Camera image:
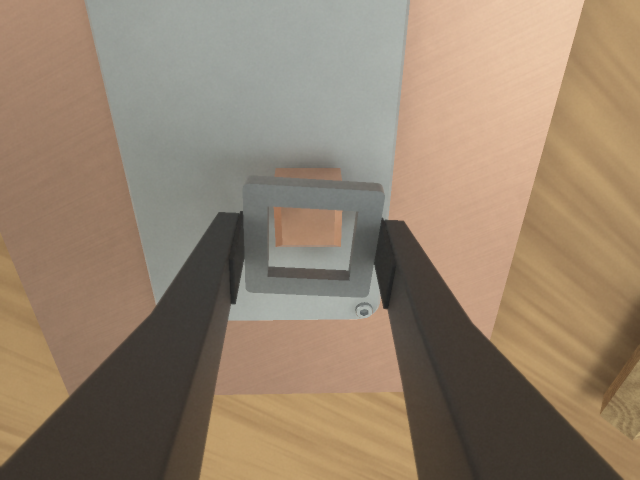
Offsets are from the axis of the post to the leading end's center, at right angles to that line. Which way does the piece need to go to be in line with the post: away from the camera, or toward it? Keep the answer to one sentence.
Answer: It needs to go toward the camera.
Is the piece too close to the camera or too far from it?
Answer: Too far
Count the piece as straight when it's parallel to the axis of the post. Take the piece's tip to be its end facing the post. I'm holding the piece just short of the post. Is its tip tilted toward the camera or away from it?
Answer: Toward the camera.
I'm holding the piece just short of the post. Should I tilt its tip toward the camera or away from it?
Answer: Away from the camera.
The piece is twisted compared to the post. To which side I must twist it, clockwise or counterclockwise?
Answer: Counterclockwise
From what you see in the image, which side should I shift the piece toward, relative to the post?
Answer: The left
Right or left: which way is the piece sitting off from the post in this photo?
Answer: right
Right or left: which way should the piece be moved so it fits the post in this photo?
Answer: left
